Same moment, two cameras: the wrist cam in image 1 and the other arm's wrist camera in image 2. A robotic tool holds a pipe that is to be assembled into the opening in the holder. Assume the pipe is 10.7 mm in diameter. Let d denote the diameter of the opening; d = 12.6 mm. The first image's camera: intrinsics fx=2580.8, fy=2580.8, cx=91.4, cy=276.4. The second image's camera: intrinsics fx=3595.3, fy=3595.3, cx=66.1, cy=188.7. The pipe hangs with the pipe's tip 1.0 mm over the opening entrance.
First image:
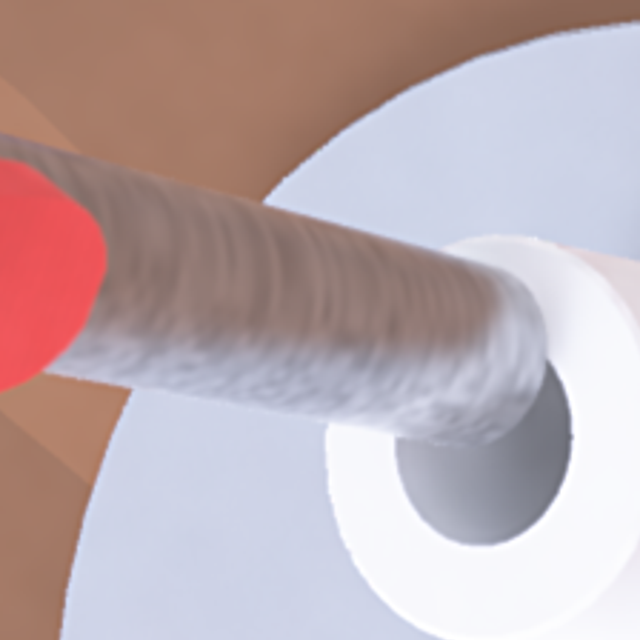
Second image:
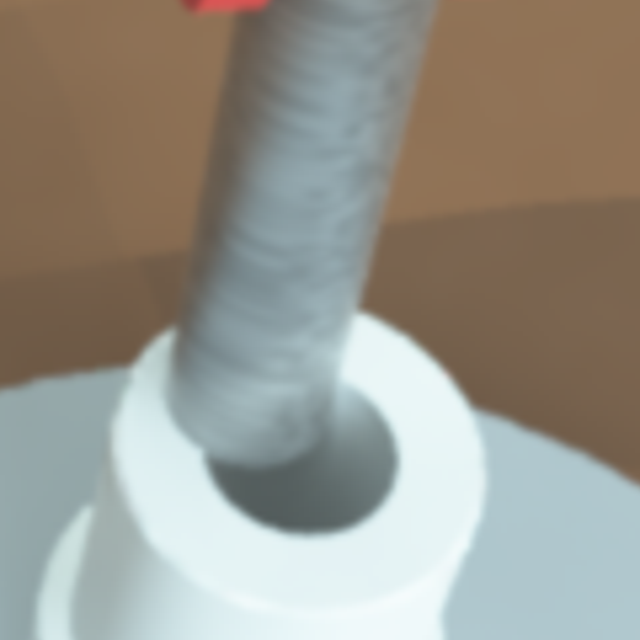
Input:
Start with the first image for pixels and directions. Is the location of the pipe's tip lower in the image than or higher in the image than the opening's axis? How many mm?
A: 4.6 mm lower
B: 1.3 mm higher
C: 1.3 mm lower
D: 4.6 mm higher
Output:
D
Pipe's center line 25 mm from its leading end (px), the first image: [175, 288]
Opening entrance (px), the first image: [481, 437]
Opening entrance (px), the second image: [300, 450]

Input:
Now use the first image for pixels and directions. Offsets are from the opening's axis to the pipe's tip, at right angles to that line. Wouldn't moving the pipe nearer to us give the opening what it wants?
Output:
Yes

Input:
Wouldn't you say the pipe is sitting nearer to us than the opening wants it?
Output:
No

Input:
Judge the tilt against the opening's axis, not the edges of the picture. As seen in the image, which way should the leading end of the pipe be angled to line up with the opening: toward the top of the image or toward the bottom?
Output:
top

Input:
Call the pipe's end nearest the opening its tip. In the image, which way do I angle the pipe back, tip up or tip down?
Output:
Tip up

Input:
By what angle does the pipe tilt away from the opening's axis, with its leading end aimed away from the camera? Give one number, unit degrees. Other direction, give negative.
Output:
-1
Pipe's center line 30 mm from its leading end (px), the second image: [315, 93]
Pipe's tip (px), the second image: [247, 394]
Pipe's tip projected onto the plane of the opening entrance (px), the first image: [479, 356]
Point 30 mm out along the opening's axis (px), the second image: [391, 165]
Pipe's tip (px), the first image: [469, 355]
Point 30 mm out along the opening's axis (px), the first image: [120, 393]
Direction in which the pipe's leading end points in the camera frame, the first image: [0.70, 0.16, 0.70]
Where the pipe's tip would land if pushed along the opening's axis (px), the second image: [245, 403]
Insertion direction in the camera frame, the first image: [0.70, 0.12, 0.70]
